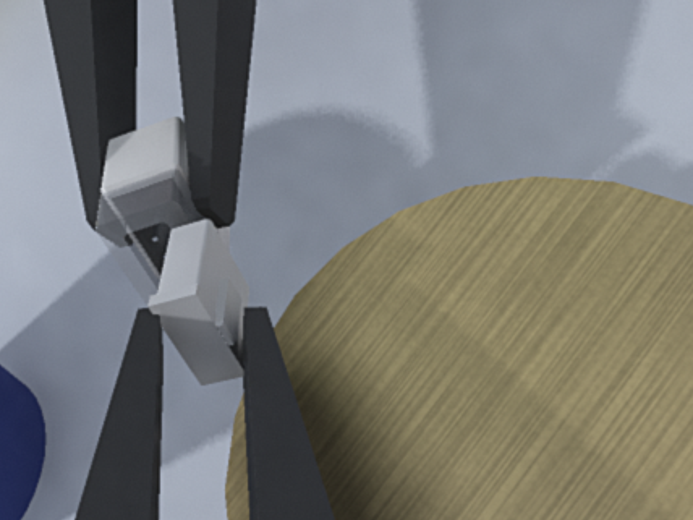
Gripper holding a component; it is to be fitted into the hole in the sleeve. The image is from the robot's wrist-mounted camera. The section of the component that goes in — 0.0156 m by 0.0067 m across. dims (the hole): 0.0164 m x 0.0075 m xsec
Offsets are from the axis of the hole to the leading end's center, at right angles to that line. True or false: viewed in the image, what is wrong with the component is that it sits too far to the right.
True
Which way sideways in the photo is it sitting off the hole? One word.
right
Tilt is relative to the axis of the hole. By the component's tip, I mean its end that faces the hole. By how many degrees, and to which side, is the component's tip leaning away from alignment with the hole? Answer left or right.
6.6 degrees, right
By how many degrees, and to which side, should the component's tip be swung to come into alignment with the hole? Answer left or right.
6.6 degrees, left
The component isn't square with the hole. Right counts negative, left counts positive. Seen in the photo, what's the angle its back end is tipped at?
6.6°
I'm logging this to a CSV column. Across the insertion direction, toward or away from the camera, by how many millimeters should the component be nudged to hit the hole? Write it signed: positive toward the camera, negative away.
-3
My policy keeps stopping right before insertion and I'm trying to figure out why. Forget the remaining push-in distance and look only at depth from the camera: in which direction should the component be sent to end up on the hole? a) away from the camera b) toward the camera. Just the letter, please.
a
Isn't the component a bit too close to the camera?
Yes
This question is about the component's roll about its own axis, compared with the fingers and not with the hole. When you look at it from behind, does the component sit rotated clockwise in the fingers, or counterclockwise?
counterclockwise
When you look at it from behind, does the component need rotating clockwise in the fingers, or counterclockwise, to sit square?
clockwise
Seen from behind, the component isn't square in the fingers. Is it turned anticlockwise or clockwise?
anticlockwise
